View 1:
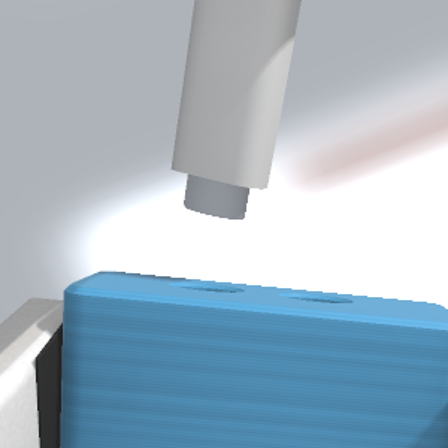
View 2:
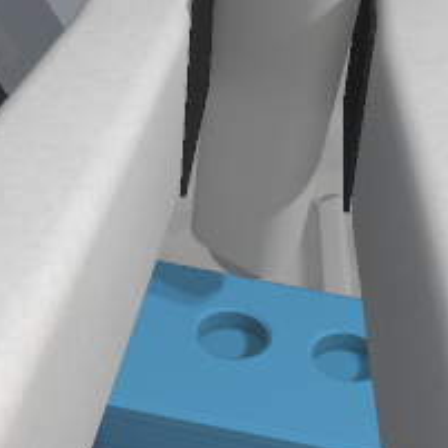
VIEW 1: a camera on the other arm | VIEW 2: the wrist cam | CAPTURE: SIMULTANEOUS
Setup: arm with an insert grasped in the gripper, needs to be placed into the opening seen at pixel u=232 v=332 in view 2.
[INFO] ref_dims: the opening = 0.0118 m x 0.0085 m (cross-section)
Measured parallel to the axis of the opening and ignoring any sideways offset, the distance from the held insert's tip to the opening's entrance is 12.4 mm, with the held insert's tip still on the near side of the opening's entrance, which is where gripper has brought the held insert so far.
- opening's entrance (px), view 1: (207, 287)
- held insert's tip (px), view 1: (213, 213)
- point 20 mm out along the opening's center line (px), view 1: (215, 167)
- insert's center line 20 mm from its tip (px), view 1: (232, 95)
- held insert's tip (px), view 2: (241, 254)
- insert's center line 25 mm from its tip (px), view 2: (256, 168)
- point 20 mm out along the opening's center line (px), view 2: (233, 261)
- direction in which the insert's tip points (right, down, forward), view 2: [-0.15, 0.61, 0.78]
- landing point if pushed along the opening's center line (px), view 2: (240, 297)
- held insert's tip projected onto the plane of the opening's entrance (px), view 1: (208, 282)

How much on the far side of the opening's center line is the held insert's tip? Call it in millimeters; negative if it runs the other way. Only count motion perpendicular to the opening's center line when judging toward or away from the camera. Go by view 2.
6.6

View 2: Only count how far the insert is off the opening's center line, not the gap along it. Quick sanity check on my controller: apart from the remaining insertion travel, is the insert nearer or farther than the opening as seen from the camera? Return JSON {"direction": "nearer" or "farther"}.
{"direction": "farther"}

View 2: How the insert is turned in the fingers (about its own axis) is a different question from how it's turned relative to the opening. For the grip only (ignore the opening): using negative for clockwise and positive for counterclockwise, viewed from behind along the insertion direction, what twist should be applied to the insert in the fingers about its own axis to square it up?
25°

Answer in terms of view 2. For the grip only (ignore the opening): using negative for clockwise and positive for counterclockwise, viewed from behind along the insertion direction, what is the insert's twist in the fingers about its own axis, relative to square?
-25°

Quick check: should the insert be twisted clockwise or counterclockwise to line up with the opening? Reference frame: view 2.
counterclockwise

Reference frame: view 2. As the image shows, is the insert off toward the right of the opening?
Yes

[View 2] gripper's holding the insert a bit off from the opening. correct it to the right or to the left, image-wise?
to the left

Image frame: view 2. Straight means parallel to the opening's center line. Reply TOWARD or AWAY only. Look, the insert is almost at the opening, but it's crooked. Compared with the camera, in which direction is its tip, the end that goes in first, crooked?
AWAY
